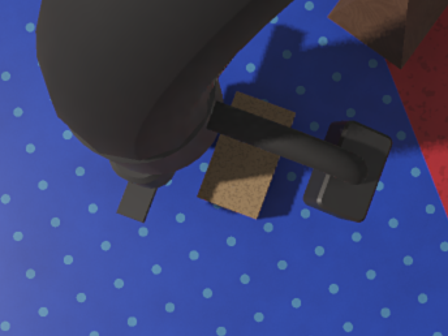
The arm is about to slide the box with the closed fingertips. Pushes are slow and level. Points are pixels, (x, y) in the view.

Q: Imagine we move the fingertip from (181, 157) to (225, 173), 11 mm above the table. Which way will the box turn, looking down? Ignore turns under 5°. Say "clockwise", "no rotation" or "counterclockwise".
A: counterclockwise
